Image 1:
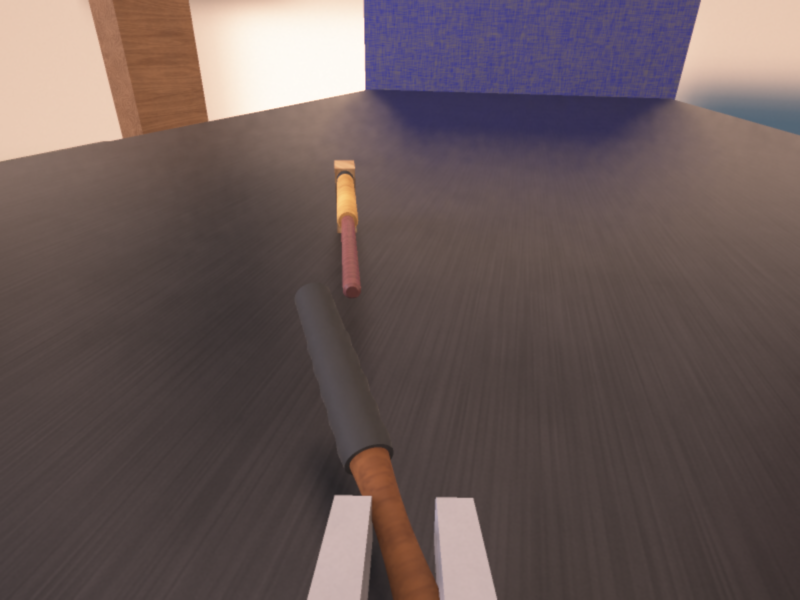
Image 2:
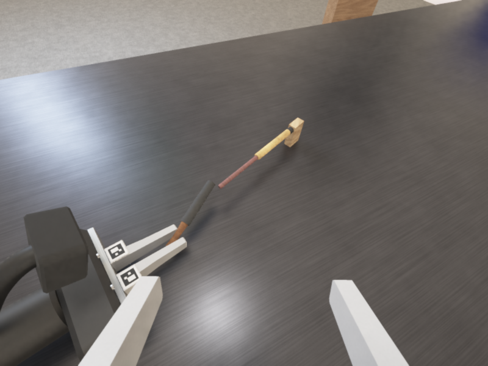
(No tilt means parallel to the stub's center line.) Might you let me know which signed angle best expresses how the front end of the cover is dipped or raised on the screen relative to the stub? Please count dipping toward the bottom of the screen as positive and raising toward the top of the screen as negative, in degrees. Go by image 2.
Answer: -18°

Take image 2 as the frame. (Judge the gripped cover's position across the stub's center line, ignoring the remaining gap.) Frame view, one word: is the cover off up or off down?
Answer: up

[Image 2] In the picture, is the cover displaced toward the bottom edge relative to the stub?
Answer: No

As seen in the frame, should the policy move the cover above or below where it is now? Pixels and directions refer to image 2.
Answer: Below

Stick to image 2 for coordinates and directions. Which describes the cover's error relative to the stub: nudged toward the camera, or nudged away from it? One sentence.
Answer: It's nudged away from the camera.

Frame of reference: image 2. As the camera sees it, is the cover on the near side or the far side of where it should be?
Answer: the far side

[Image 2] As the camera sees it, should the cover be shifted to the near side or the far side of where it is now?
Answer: the near side
